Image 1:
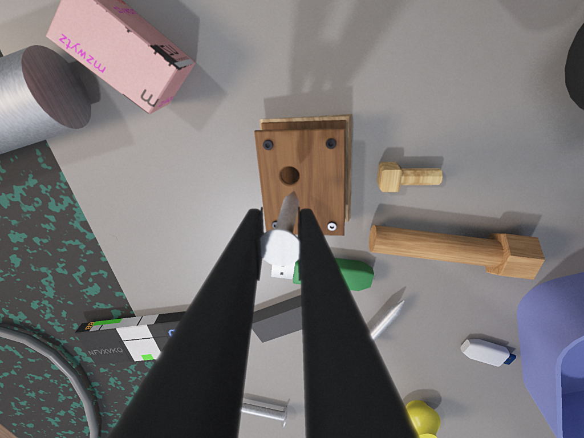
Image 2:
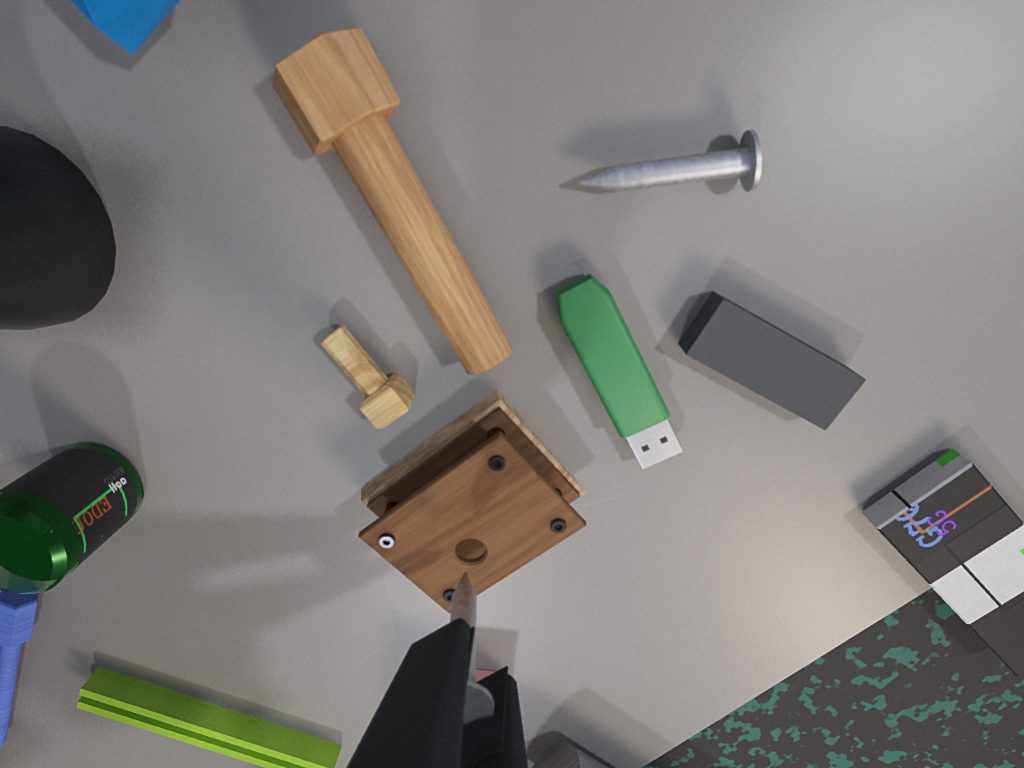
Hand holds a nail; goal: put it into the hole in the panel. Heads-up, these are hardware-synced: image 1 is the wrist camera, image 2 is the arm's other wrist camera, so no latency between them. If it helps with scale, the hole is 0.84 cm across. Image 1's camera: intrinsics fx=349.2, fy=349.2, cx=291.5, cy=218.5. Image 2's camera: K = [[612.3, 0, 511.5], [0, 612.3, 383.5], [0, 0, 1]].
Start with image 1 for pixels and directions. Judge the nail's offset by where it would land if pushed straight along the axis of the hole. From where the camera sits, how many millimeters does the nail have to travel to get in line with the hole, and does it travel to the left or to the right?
3.9 mm, to the left
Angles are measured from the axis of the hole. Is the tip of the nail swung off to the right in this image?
No.
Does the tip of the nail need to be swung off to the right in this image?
Yes.
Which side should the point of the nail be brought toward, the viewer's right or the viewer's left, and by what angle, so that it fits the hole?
The viewer's right, 2°
